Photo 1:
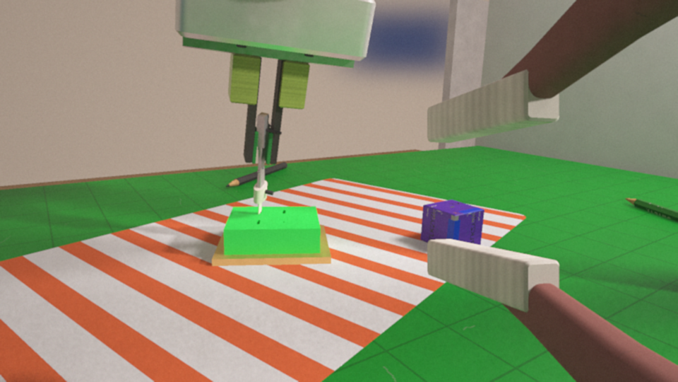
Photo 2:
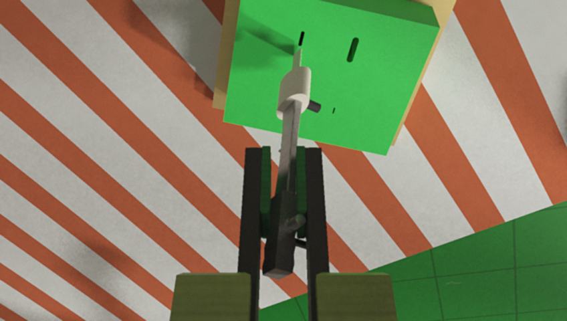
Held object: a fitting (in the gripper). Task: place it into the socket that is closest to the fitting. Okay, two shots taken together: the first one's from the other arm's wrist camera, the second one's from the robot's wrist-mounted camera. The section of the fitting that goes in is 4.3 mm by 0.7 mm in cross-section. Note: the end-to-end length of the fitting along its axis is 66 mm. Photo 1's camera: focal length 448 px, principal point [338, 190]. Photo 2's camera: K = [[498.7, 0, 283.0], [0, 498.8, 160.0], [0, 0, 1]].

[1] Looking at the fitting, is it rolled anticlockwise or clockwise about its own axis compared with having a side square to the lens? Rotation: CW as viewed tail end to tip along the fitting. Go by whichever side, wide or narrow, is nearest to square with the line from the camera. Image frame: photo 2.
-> clockwise
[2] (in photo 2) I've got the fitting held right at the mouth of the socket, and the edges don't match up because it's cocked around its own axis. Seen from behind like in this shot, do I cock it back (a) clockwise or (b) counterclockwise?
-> b
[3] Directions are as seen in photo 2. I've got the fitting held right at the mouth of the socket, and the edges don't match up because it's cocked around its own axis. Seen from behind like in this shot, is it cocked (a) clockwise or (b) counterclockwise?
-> a
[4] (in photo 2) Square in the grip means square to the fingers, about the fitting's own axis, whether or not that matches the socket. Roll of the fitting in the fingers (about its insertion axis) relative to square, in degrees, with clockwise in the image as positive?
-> 30°
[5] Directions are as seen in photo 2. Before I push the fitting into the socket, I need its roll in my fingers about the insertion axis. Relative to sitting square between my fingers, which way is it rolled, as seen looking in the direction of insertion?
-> Clockwise
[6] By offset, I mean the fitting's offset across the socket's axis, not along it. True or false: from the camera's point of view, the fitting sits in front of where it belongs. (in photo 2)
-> False
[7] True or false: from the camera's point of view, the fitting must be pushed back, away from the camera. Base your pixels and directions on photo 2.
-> False
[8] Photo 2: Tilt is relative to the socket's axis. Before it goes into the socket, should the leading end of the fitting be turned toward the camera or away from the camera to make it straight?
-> away
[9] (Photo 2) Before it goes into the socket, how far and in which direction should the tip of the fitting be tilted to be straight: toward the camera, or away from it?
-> 18° away from the camera
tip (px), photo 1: [259, 212]
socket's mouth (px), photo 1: [260, 211]
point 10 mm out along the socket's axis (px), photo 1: [260, 196]
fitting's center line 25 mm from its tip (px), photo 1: [260, 178]
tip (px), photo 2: [297, 52]
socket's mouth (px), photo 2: [301, 38]
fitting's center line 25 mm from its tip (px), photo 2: [291, 121]
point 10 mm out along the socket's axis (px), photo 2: [299, 54]
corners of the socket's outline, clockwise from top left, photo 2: [301, 30], [305, 31], [301, 46], [297, 45]
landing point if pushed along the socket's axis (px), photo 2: [297, 51]
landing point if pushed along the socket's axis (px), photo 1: [259, 213]
